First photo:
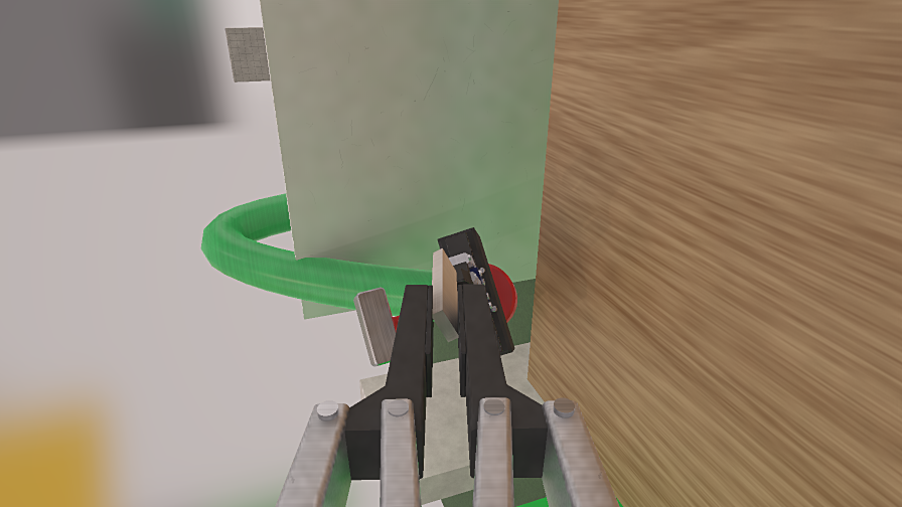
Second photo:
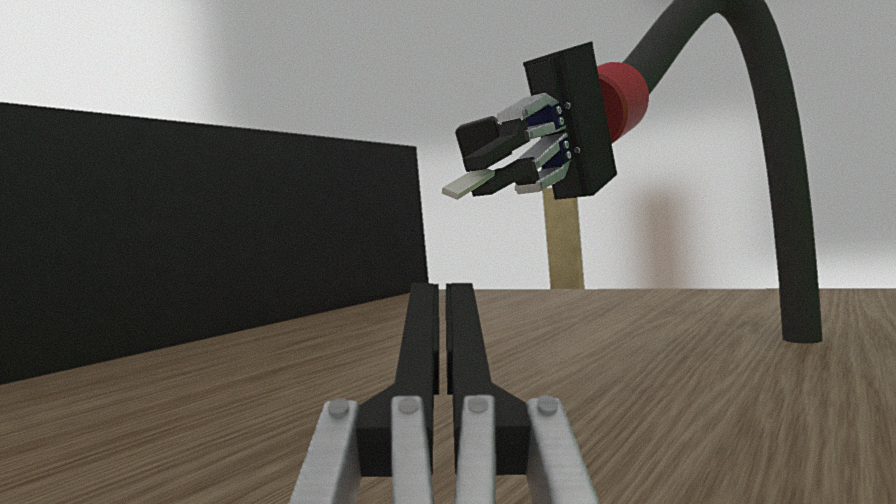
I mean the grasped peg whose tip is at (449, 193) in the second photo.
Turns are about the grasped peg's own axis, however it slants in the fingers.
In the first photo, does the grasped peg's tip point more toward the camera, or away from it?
Away
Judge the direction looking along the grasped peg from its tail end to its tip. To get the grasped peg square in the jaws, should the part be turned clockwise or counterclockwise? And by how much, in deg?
28 degrees clockwise
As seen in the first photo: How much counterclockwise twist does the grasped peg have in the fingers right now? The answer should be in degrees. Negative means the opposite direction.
28
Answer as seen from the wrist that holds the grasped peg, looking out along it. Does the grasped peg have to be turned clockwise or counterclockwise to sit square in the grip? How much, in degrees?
28 degrees clockwise
